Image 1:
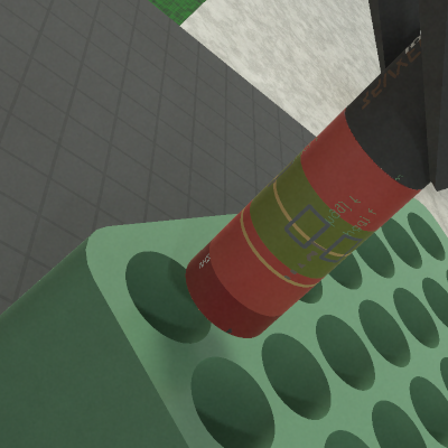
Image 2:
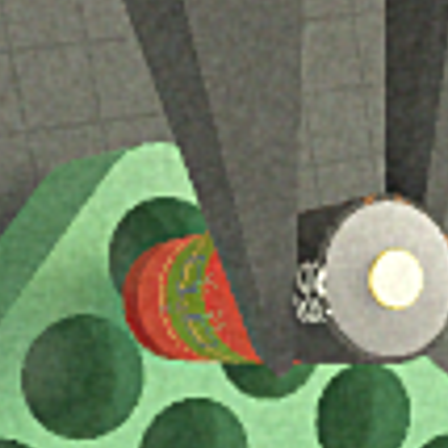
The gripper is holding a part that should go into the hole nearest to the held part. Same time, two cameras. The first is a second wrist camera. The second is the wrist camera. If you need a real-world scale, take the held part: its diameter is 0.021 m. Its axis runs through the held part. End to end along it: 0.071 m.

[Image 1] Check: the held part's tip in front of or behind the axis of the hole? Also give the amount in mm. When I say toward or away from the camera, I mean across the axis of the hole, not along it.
behind, 1.3 mm
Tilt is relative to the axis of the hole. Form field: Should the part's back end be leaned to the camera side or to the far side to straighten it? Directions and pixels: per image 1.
The back end should be leaned 2° to the far side.
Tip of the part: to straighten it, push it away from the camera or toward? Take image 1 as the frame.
Toward
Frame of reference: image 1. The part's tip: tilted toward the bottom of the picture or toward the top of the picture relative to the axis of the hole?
down
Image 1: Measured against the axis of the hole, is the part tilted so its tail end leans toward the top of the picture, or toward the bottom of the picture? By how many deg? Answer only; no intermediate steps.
up, 4°
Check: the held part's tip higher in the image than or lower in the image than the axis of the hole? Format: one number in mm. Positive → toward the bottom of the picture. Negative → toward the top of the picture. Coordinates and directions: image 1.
7.4
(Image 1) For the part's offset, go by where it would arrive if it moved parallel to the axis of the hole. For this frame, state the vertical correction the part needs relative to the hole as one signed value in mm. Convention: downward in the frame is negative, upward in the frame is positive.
+7.4 mm
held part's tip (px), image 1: (226, 296)
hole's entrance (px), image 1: (170, 296)
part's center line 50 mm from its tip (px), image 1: (393, 139)
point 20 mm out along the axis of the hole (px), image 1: (236, 242)
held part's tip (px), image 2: (178, 301)
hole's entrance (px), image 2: (167, 258)
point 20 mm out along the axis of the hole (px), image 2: (211, 260)
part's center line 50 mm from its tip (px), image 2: (314, 287)
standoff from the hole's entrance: 9.5 mm
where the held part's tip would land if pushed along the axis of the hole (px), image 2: (159, 299)
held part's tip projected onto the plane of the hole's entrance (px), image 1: (195, 321)
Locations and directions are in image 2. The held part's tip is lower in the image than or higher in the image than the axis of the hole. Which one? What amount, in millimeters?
lower, 7.4 mm
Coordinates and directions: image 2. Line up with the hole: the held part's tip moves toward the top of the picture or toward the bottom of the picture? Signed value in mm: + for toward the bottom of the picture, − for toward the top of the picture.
-7.4
